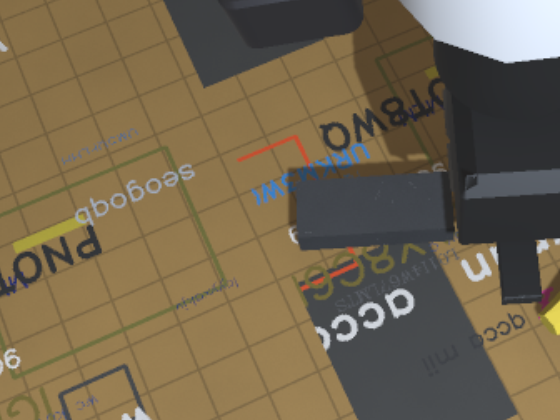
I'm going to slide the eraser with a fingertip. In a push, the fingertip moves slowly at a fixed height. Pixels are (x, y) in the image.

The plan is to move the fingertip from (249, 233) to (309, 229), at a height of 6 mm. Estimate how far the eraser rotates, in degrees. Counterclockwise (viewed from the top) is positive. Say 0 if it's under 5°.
0
